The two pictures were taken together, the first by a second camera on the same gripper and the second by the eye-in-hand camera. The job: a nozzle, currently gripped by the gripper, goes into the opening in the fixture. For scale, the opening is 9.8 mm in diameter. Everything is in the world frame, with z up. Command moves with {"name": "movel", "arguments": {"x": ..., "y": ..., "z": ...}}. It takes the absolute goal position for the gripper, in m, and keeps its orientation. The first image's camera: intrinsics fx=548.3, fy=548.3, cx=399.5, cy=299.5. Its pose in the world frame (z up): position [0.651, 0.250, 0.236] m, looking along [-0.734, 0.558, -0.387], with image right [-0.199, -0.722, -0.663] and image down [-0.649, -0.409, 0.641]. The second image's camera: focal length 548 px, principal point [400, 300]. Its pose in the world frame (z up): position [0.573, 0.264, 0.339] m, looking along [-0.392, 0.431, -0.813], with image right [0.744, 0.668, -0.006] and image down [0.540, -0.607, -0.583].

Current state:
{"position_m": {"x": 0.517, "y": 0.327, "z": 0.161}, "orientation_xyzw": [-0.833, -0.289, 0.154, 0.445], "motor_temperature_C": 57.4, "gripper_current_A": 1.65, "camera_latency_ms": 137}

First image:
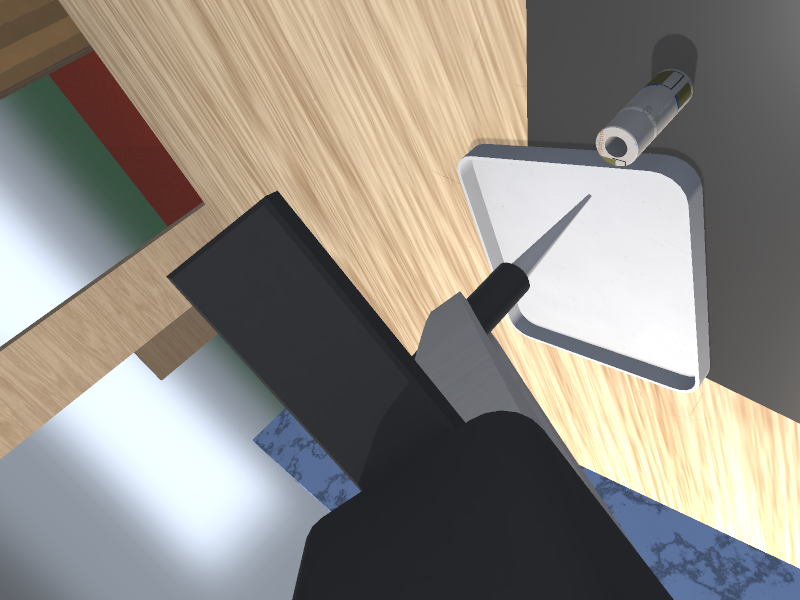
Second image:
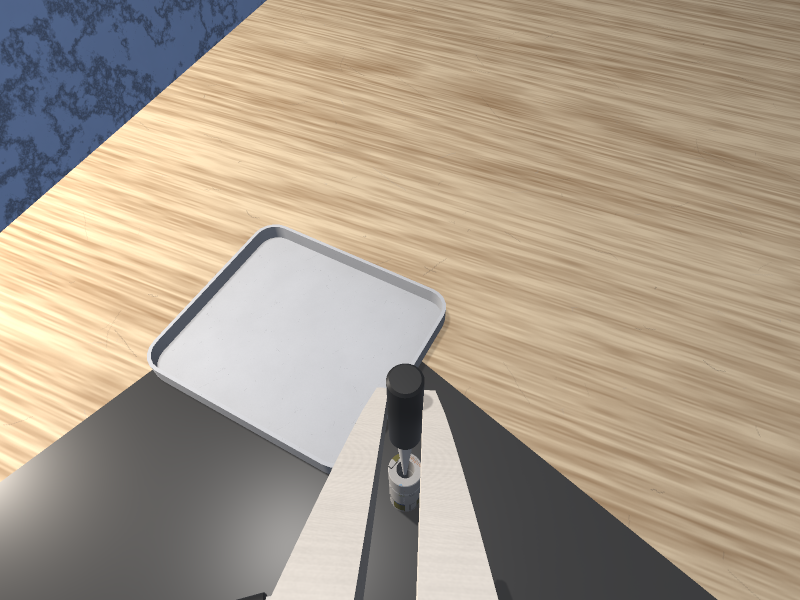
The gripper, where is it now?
{"x": 0.517, "y": 0.327, "z": 0.161}
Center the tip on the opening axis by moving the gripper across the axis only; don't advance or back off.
{"name": "movel", "arguments": {"x": 0.506, "y": 0.340, "z": 0.161}}
